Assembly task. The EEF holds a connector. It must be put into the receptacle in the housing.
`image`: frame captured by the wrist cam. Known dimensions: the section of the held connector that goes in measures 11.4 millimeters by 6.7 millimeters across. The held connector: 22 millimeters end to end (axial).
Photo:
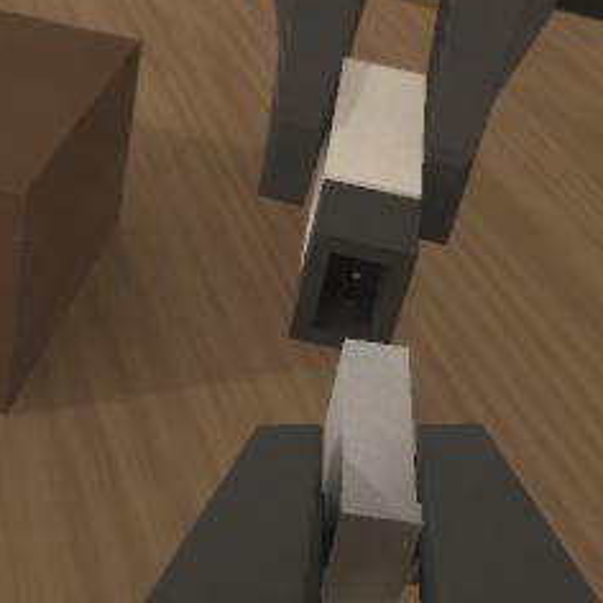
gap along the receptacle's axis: 11.6 mm
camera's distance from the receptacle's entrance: 13.5 cm

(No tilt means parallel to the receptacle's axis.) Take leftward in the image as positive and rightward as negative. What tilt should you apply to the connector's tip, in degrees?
-4.0°

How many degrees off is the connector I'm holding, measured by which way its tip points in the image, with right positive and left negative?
-4.0°
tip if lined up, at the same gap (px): [342, 376]

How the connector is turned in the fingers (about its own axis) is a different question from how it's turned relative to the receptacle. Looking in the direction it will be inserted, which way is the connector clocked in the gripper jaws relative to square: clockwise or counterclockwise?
Clockwise
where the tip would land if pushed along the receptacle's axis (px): [373, 303]

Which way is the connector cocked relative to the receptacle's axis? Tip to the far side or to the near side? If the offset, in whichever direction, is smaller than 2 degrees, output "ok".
far side

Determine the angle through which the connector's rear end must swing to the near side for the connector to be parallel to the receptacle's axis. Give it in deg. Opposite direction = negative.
-3.5
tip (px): [366, 382]
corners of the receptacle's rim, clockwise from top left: [330, 252], [393, 266], [371, 341], [310, 328]
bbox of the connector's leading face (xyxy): [326, 336, 408, 425]

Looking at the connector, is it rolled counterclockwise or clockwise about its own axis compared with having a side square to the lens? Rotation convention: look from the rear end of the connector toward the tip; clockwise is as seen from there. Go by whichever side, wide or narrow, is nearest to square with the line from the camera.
clockwise
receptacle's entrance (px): [351, 297]
